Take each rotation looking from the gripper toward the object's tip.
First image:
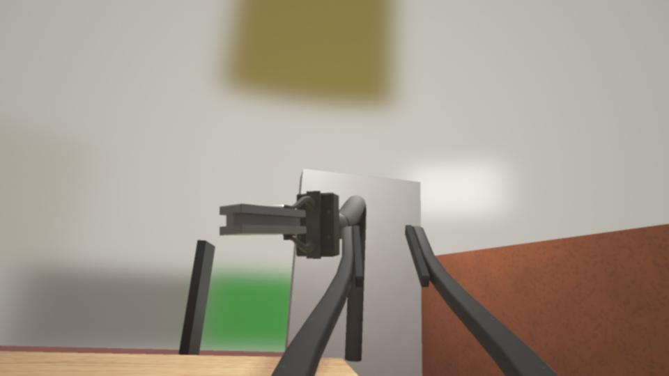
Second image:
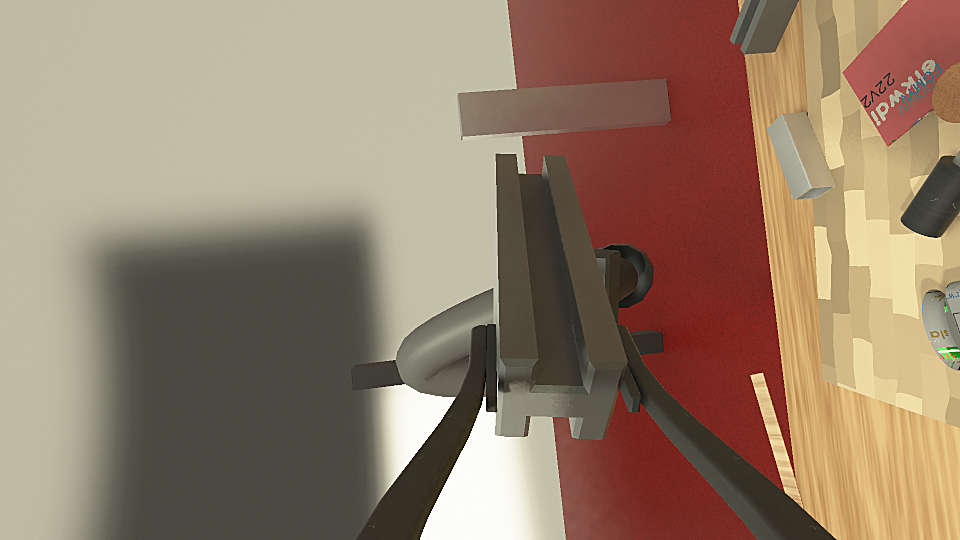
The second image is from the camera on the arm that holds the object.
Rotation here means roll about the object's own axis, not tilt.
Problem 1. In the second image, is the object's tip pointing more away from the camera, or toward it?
Away
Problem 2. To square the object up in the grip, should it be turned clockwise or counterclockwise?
Counterclockwise
